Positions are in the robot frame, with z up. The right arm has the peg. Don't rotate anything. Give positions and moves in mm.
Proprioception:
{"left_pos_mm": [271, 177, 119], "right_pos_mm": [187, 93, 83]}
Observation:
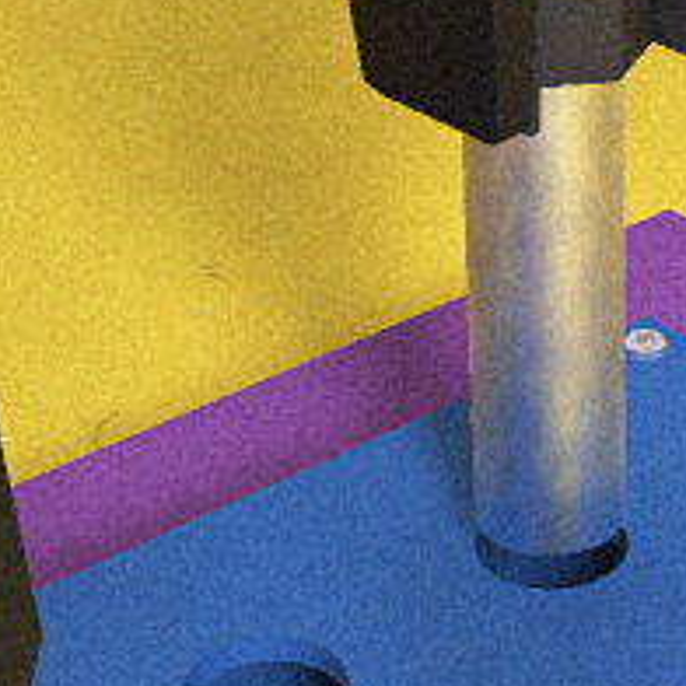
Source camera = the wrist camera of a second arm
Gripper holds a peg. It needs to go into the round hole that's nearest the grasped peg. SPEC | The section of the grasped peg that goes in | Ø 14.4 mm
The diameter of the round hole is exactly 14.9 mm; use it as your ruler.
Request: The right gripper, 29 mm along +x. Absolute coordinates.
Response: [216, 93, 83]

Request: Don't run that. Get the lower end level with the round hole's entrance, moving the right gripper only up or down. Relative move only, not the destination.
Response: [0, 0, -4]
